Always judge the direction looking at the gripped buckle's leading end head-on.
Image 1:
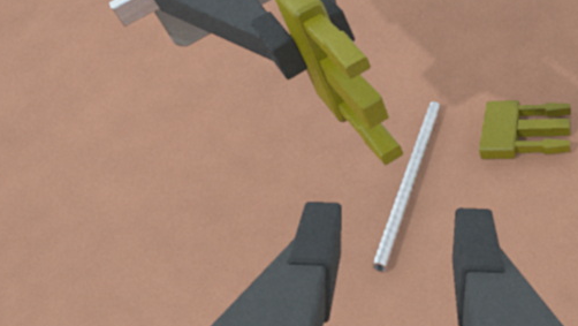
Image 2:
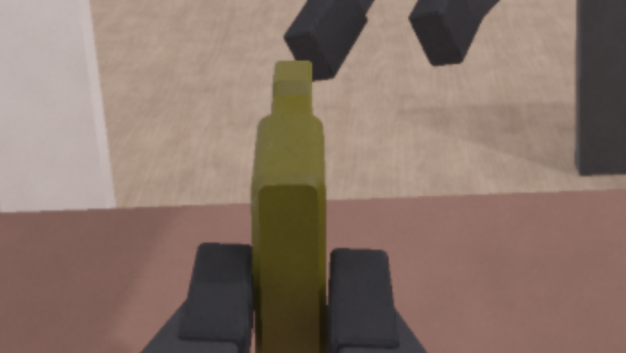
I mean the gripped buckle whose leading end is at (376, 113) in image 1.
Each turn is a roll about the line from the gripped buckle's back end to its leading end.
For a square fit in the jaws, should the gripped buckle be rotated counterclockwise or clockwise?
Counterclockwise
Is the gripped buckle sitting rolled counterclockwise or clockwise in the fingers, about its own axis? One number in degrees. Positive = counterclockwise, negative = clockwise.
-3
